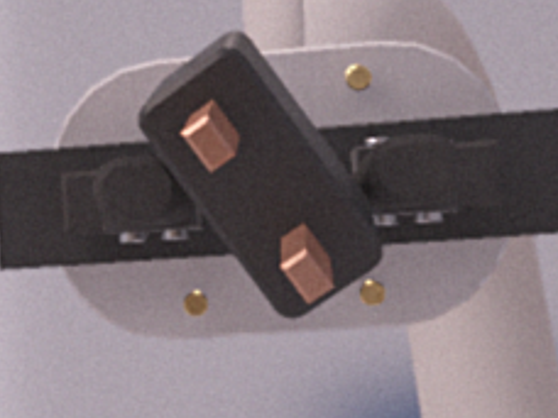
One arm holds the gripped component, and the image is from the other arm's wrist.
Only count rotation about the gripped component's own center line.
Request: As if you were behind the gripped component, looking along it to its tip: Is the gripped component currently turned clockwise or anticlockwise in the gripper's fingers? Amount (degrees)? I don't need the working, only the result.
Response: clockwise, 32°
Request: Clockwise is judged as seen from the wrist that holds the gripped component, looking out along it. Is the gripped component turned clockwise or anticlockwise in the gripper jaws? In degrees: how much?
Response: clockwise, 32°
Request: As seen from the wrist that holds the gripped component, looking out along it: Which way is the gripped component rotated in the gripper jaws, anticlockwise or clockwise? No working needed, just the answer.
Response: clockwise
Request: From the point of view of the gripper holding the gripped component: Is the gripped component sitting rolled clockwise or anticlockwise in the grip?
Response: clockwise
